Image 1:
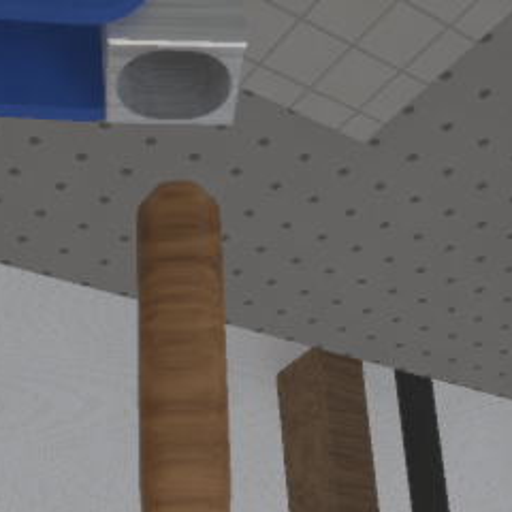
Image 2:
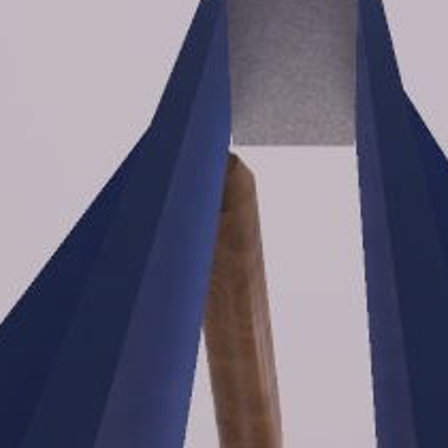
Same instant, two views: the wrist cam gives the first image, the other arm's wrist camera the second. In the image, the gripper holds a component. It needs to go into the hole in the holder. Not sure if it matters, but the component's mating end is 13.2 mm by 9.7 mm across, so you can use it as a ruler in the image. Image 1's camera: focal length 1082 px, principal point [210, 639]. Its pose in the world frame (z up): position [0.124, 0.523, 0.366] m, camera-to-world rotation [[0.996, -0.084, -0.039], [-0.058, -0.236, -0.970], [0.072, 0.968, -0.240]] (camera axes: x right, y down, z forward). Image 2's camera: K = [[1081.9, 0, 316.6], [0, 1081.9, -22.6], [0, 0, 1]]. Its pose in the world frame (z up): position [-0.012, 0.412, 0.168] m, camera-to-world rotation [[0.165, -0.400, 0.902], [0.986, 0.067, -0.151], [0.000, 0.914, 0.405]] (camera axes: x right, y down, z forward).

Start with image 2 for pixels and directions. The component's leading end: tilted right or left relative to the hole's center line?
left

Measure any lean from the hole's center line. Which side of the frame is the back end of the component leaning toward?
Right

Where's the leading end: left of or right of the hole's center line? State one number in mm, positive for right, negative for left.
-11.4

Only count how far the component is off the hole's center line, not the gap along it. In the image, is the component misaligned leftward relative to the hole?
Yes

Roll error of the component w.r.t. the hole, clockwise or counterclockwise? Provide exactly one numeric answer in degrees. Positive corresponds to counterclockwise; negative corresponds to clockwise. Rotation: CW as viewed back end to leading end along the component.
7

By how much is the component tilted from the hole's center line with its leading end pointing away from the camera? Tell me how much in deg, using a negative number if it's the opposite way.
3

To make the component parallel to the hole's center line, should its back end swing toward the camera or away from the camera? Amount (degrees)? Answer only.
away, 3°

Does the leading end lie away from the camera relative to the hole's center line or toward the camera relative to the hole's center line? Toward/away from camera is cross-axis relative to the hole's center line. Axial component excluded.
away

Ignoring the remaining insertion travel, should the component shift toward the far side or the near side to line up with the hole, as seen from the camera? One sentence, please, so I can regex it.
It should shift toward the near side.
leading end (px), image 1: [178, 193]
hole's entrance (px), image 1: [174, 86]
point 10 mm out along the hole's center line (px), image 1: [178, 144]
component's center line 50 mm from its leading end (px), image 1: [185, 481]
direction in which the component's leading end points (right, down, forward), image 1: [-0.03, -0.95, 0.32]
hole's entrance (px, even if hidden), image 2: [295, 110]
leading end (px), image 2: [217, 164]
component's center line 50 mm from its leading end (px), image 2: [250, 430]
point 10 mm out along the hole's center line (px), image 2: [295, 169]
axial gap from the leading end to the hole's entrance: 9.8 mm
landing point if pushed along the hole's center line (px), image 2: [215, 106]
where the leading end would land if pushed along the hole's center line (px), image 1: [174, 140]

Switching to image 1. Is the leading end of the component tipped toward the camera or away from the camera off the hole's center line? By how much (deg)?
away, 5°

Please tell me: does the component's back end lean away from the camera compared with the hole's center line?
no
